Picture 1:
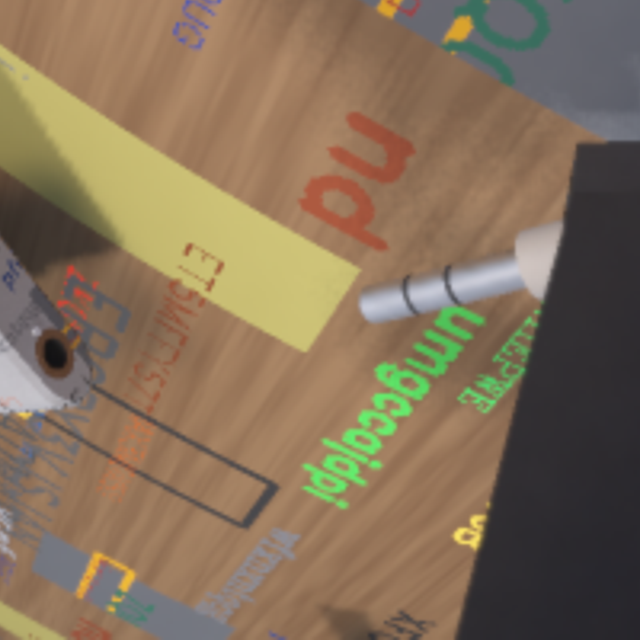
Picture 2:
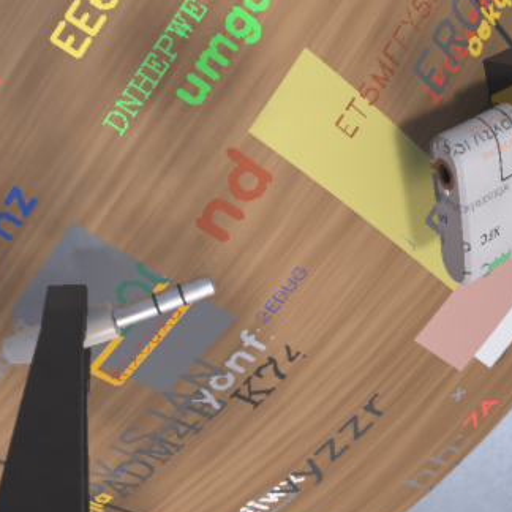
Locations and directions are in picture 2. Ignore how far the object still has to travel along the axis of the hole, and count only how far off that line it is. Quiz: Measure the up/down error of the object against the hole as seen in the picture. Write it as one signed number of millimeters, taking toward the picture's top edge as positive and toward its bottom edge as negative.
-1.4 mm
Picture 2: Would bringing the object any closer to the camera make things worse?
Yes
